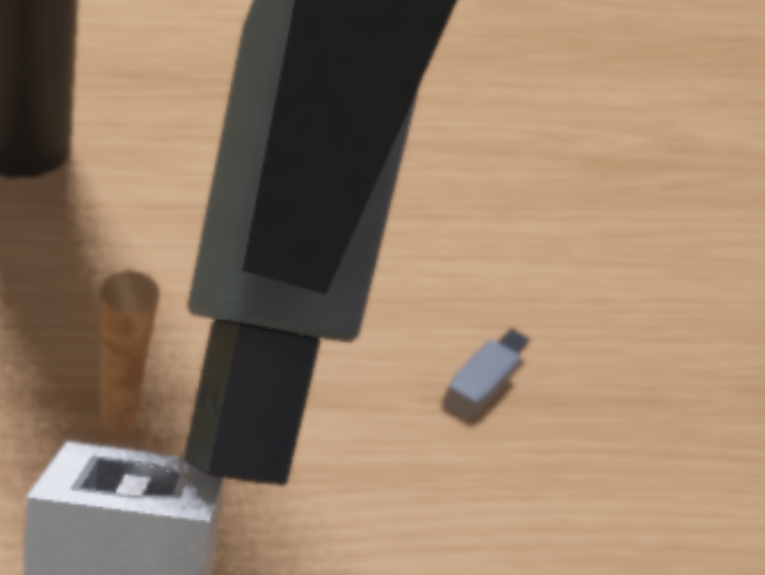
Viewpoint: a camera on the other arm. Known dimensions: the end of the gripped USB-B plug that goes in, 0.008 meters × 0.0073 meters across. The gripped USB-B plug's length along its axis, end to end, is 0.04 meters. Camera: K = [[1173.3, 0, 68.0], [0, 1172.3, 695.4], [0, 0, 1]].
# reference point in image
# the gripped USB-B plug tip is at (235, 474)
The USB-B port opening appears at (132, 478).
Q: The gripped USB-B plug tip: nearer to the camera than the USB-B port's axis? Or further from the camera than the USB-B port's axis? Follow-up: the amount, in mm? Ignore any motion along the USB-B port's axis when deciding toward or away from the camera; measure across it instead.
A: nearer, 0.4 mm

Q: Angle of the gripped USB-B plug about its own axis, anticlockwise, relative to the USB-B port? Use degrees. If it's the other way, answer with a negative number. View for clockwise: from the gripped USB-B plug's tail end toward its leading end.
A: 20

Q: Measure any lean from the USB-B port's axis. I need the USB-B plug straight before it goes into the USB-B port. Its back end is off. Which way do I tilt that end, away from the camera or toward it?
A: Toward the camera.

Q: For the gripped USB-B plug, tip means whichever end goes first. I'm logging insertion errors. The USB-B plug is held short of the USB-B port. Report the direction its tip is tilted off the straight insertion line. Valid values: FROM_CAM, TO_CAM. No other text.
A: TO_CAM

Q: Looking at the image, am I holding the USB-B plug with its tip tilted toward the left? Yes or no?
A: Yes

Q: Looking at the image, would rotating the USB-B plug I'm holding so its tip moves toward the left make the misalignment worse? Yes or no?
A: Yes
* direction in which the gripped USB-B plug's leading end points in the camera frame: [-0.17, 0.94, 0.31]
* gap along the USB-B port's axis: 1.4 mm
